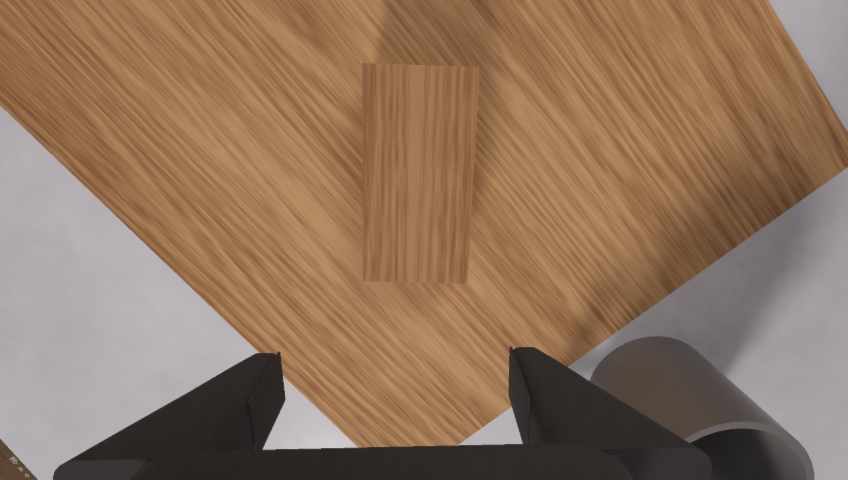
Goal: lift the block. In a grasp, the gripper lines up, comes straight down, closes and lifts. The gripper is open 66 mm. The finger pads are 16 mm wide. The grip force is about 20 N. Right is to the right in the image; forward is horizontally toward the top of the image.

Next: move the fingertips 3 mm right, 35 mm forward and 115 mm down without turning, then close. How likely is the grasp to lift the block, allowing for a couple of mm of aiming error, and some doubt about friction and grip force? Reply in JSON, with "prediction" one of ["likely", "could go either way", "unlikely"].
{"prediction": "likely"}

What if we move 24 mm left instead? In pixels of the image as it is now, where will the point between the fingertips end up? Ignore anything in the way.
(312, 373)

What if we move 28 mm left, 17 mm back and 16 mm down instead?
(315, 393)

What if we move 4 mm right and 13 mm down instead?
(411, 352)

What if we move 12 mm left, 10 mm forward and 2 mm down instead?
(355, 337)

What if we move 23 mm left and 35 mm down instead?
(338, 321)

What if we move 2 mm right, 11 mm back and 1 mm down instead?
(402, 405)

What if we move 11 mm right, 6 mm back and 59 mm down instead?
(431, 309)
